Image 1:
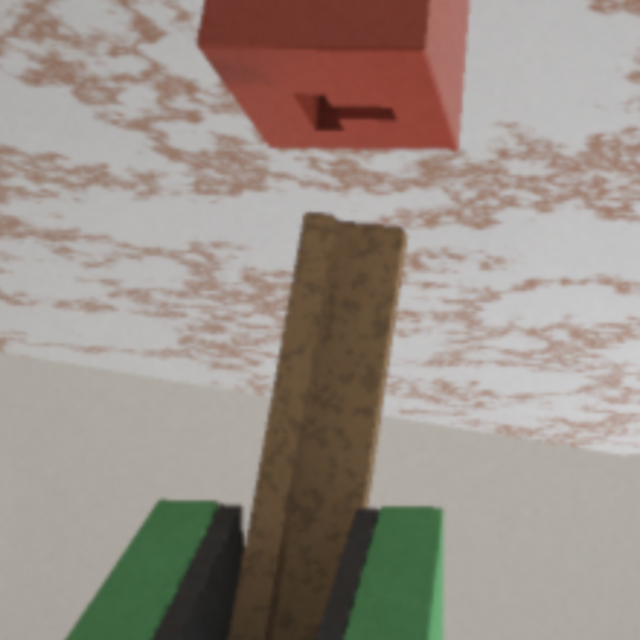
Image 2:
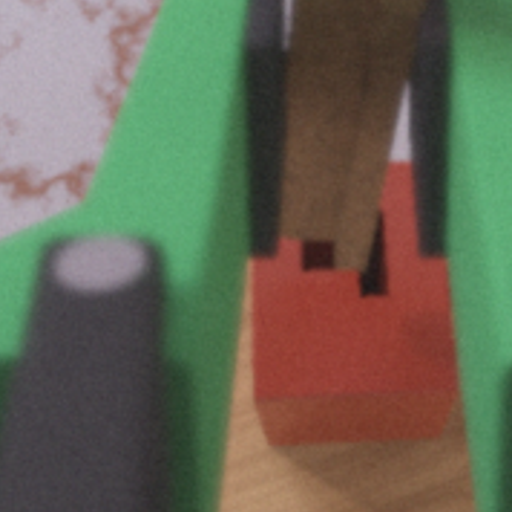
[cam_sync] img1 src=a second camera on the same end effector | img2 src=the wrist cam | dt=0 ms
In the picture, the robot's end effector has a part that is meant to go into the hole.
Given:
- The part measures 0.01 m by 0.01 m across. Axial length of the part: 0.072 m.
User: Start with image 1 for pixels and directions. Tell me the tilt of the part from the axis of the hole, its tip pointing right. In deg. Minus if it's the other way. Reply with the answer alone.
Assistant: 2.8
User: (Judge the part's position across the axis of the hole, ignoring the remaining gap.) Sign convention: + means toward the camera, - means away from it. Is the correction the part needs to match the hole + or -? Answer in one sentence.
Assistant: The correction is -.
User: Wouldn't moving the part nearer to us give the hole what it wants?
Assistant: No
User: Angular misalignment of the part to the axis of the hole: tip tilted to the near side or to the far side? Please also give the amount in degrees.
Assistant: 8.2° to the near side
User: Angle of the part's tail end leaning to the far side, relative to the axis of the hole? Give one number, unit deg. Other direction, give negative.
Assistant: 8.2
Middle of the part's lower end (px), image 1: [360, 224]
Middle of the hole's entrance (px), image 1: [349, 113]
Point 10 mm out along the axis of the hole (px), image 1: [339, 197]
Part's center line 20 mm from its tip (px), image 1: [329, 417]
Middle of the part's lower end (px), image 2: [319, 226]
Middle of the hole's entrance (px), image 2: [343, 253]
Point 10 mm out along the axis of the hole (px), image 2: [343, 230]
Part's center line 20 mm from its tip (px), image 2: [331, 144]
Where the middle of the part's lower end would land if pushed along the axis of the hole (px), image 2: [321, 257]
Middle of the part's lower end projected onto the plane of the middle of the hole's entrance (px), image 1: [372, 112]
